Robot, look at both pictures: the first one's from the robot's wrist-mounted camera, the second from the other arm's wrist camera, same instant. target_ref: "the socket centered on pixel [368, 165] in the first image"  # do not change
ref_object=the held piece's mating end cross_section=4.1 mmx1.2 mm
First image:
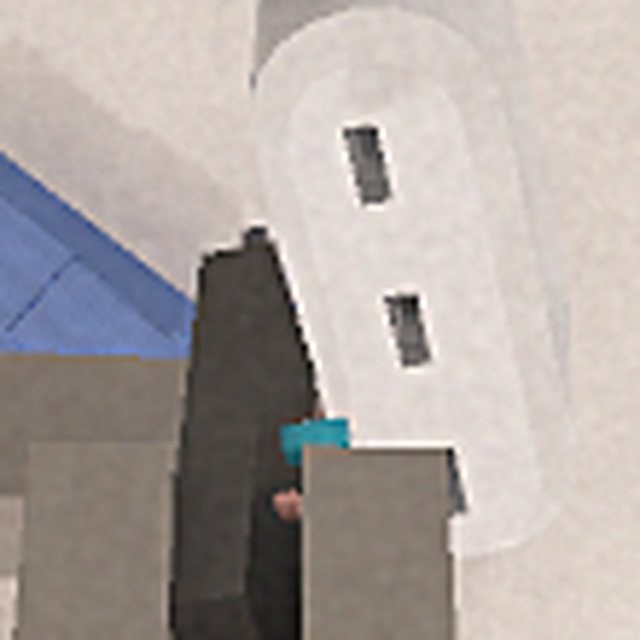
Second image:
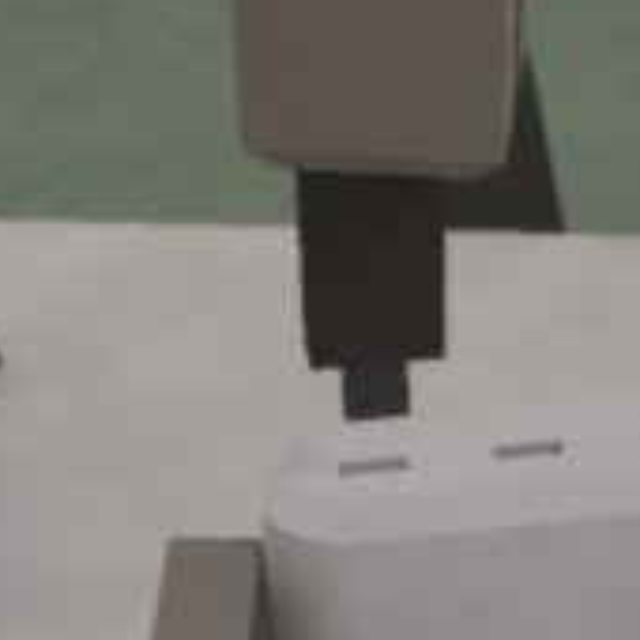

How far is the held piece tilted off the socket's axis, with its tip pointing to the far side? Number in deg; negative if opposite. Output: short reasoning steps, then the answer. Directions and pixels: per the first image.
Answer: Tip at (264, 258)
20 mm back along its center line: (241, 519)
If it were straight, that would be at (246, 507)
The difference has a component of 11.9 px to the far side
At about 17.21 px/mm, that's 11.9 / 17.21 = 0.7 mm
Its rear end leans asin(0.7 / 20) = 2° that way, so its tip points to the near side
=> -2

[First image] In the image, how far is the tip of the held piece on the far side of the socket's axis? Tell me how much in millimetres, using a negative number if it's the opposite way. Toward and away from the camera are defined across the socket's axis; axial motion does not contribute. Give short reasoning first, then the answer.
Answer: The first image: tip at (264, 258), socket at (368, 165)
The second image: tip at (376, 414), socket at (373, 466)
Let g be the gap along the axis, d the offset away from the first image's camera, and s the offset to the right in the first image
s ≈ -5.0 mm
In the first image it looks 4.8 mm out along the axis: 0.54 g + 0.84 d + 0.02 s = 4.8
In the second image it looks 3.2 mm out along the axis: 0.85 g - 0.1 d + 0.52 s = 3.2
Solving: g = 7.0 mm, d = 1.3 mm
=> 1.3

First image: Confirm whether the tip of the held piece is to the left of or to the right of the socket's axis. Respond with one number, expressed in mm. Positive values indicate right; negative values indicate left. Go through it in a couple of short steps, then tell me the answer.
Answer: Tip at (264, 258), socket at (368, 165)
Gap along the axis ≈ 7.0 mm
Pushed straight in, it lands at (270, 181)
Its miss has a component of 97.1 px left
Scale that way ≈ 19.47 px/mm
Offset = 97.1 / 19.47 = 5.0 mm
=> -5.0

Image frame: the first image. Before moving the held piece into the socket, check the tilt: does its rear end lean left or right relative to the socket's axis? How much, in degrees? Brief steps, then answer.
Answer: Tip at (264, 258)
20 mm back along its center line: (241, 519)
If it were straight, that would be at (246, 507)
The difference has a component of 5.0 px left
At about 21.97 px/mm, that's 5.0 / 21.97 = 0.2 mm
Its rear end leans asin(0.2 / 20) = 1° that way, so its tip points right
=> Left, 1°

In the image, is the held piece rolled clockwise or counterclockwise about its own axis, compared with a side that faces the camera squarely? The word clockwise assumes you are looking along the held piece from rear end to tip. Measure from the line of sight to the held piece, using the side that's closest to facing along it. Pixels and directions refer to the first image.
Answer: Counterclockwise
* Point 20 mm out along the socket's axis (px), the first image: (360, 398)
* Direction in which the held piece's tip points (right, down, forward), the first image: [0.04, -0.69, 0.72]
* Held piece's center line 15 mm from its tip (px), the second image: (369, 194)
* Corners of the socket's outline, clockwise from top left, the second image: (336, 463), (406, 455), (409, 469), (339, 476)
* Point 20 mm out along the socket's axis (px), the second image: (354, 187)
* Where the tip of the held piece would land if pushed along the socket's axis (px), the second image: (382, 508)
